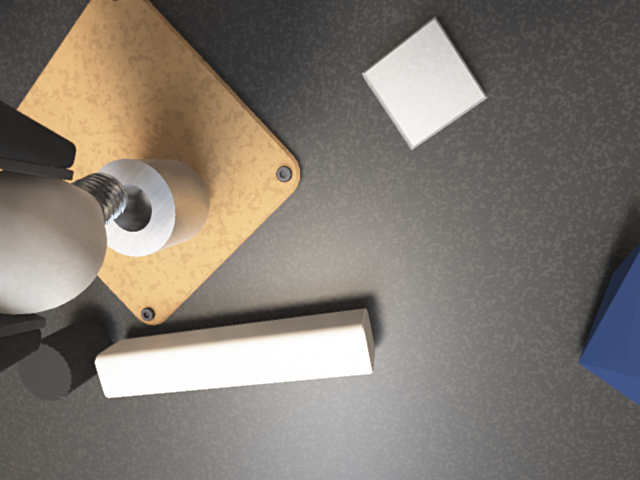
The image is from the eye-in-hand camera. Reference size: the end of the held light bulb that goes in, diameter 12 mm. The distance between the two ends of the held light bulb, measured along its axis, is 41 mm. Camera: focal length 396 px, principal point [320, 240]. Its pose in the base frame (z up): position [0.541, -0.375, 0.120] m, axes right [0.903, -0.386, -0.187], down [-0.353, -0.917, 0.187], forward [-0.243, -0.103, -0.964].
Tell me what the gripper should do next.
Swing the held light bulb's back end 15 deg up in the image and 6 deg farther from the camera, pivoting on its leading end. Shift the held light bulb 4.5 mm down in the image and 1.2 mm farther from the camera. Then slide it straight in.

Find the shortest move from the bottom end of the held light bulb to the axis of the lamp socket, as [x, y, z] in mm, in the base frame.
[-2.3, -4.0, 0.0]

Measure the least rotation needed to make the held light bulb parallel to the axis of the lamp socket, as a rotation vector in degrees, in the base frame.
[-16, -2, 0]

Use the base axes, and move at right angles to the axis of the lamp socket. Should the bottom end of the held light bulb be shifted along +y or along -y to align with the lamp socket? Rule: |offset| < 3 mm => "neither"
-y
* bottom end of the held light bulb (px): [105, 194]
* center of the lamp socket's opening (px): [130, 208]
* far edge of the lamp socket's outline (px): [109, 211]
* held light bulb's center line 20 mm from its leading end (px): [52, 226]
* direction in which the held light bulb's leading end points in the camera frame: [0.04, -0.42, 0.91]
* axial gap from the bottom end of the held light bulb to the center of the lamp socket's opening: 9.8 mm
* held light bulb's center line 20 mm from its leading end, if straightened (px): [34, 202]
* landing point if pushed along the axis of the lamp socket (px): [130, 191]
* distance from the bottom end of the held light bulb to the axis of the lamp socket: 4.6 mm
